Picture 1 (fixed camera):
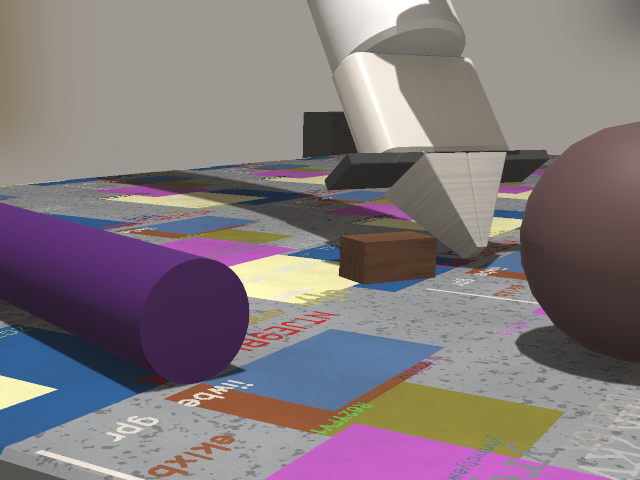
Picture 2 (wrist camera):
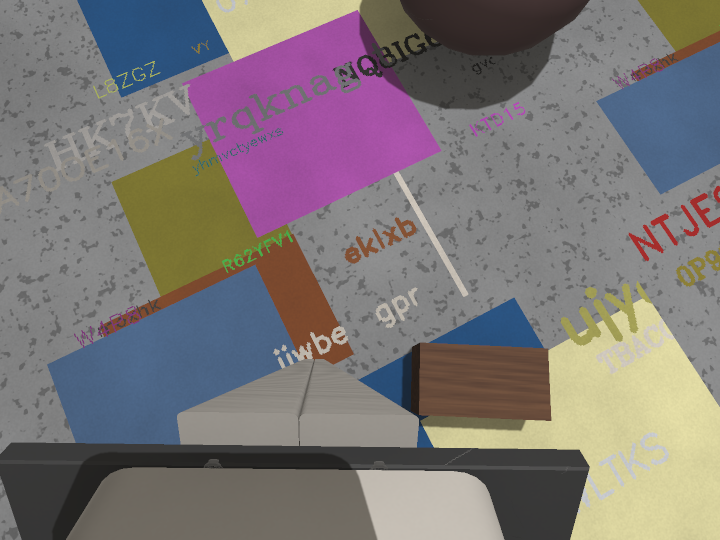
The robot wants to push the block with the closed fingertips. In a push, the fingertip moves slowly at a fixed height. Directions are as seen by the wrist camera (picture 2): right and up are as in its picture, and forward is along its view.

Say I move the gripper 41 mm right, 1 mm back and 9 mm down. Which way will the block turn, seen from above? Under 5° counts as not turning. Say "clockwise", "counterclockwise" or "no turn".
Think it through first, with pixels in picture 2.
The push goes from (314, 374) to (448, 405).
In picture 2, it goes mostly right.
The center of mass is at (476, 381).
The push's line passes below the center of mass.
Pushing right, below the center of mass, turns it counterclockwise.
Answer: counterclockwise

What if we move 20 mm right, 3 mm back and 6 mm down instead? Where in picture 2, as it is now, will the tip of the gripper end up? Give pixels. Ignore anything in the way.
(380, 395)

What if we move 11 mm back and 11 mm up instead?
(311, 342)
